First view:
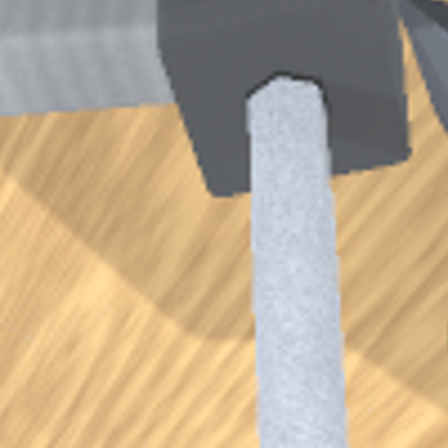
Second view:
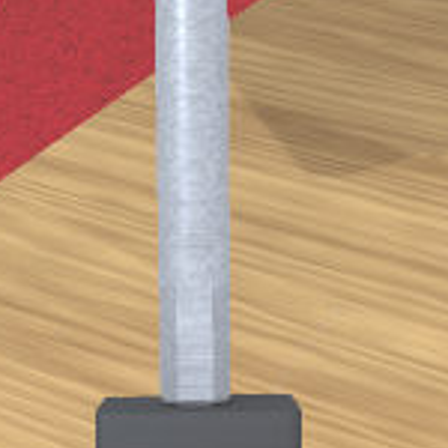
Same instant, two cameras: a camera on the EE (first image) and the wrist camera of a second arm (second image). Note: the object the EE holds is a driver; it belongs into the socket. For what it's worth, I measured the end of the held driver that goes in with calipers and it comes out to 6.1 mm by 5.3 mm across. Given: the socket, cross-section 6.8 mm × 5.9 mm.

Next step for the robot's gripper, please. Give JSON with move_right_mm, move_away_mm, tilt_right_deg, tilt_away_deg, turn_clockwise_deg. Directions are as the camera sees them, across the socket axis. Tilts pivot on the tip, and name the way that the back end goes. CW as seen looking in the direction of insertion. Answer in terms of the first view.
{"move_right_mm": 0.0, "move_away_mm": 0.2, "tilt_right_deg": 0, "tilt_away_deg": 0, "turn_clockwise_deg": 0}
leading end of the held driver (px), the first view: x=287, y=102
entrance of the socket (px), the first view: x=287, y=102
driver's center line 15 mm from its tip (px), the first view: x=294, y=253
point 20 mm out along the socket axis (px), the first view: x=297, y=306
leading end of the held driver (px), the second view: x=195, y=401
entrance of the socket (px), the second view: x=197, y=403
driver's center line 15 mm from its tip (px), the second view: x=193, y=227
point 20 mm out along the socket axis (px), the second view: x=195, y=169
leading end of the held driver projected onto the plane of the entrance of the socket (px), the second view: x=195, y=403
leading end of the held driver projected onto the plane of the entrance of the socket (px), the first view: x=287, y=101
